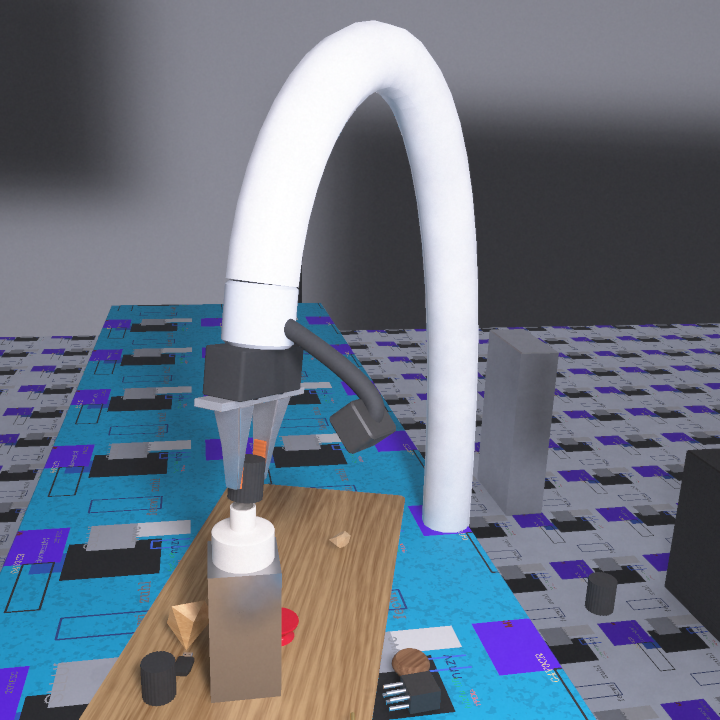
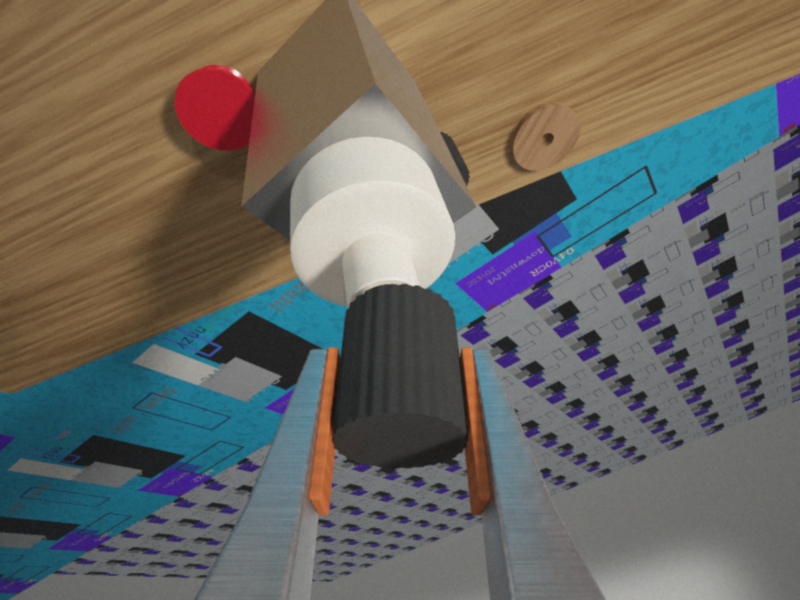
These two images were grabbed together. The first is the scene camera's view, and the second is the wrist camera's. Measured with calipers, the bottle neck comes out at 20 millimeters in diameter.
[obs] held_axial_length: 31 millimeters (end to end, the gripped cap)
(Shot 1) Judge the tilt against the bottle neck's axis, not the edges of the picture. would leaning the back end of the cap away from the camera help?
no
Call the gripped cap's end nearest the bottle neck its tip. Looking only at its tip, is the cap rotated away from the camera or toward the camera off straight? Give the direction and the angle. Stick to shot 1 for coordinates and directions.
Toward the camera, 9°
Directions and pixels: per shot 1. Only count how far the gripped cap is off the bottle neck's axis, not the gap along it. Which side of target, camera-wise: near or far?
Near.
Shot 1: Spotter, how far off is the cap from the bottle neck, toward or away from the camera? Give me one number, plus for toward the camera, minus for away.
+4.0 mm
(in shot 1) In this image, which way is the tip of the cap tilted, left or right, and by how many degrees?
Left, 5 degrees
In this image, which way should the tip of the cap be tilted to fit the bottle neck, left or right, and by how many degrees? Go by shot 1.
Right, 5 degrees
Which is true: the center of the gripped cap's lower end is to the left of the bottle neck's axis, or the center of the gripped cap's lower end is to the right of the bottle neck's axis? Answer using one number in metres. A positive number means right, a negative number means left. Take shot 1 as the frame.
0.0016
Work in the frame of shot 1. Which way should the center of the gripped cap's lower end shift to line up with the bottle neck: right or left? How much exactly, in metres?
0.0016 m left
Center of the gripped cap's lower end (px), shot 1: (244, 497)
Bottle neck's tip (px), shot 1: (242, 505)
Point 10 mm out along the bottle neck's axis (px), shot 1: (242, 494)
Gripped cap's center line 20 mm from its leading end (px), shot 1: (246, 472)
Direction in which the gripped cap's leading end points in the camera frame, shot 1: [-0.09, 0.99, 0.13]
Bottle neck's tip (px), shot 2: (385, 305)
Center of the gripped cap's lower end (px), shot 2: (400, 321)
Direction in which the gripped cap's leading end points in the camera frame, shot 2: [0.00, -0.75, 0.66]
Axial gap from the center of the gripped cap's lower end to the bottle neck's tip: 0.0087 m
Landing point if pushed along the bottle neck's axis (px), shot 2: (394, 295)
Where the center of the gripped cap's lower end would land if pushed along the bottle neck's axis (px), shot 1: (245, 508)
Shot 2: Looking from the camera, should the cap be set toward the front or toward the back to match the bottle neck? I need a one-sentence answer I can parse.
It should be set toward the back.
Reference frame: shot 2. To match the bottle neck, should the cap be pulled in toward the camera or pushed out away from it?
Pushed out
